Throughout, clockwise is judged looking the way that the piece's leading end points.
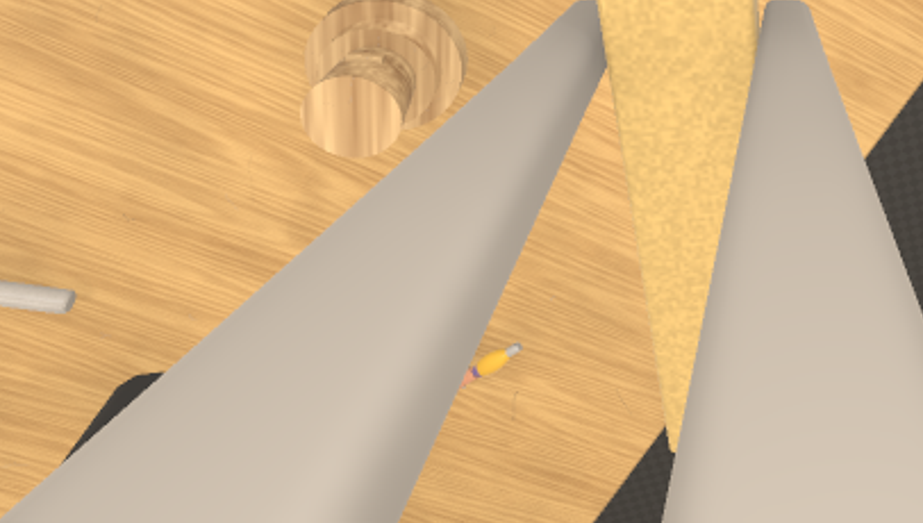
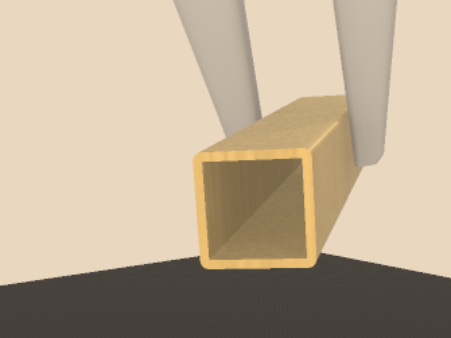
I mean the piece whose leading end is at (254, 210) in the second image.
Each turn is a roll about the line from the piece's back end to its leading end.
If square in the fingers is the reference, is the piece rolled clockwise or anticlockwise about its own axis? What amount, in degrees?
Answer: 5.6° anticlockwise
